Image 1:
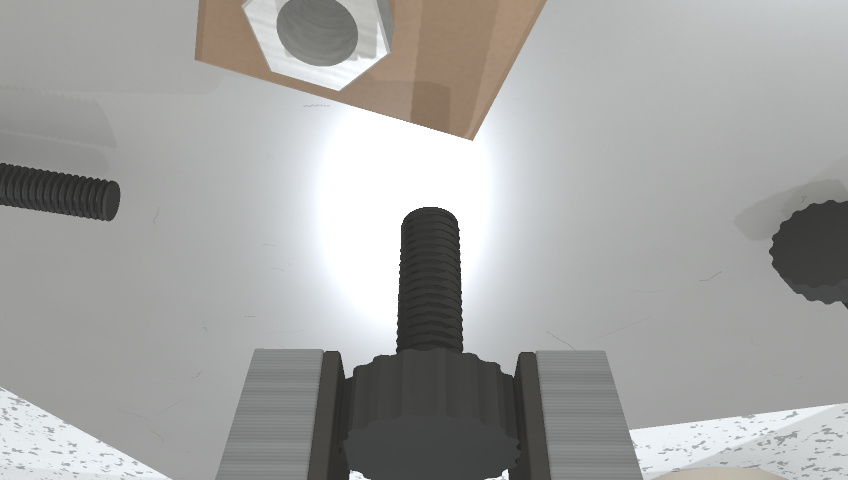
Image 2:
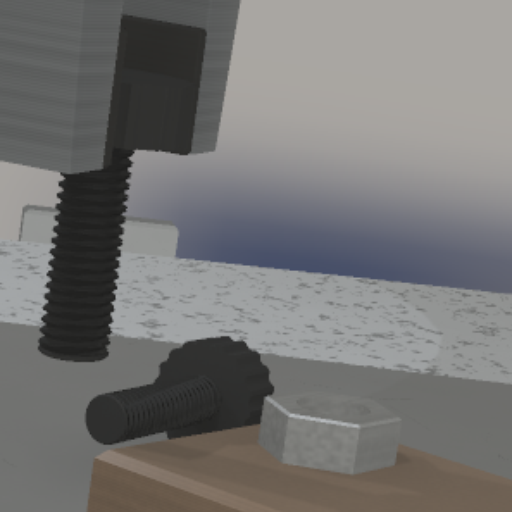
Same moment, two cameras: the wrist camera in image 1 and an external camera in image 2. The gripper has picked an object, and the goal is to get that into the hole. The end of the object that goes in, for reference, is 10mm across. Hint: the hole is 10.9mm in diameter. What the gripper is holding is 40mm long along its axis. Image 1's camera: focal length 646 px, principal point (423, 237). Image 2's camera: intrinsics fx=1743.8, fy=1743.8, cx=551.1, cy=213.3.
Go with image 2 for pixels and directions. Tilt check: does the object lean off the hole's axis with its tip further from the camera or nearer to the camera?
further

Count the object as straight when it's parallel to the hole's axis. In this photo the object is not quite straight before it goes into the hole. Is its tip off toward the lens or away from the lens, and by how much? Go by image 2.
Away from the lens, 2°

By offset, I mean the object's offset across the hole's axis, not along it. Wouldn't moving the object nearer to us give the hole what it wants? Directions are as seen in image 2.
No

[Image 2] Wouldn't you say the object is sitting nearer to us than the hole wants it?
Yes

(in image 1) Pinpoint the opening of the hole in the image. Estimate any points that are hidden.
(317, 31)

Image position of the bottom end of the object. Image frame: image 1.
(430, 224)

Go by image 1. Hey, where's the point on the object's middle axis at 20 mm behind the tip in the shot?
(429, 324)

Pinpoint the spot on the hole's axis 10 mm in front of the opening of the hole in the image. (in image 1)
(305, 76)

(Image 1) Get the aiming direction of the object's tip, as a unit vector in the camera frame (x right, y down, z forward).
[0.01, -0.76, 0.65]

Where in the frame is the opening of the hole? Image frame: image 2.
(333, 406)

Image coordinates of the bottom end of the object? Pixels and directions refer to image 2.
(72, 353)

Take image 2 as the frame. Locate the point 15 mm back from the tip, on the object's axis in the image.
(86, 249)

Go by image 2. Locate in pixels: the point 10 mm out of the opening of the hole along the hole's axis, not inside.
(343, 339)

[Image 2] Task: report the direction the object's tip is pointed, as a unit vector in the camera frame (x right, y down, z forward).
[-0.16, 0.98, 0.13]

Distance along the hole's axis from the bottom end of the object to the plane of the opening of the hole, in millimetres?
3.5 mm

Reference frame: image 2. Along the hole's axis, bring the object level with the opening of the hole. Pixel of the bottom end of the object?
(69, 377)

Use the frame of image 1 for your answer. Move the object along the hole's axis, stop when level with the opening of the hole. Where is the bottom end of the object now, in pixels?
(430, 209)
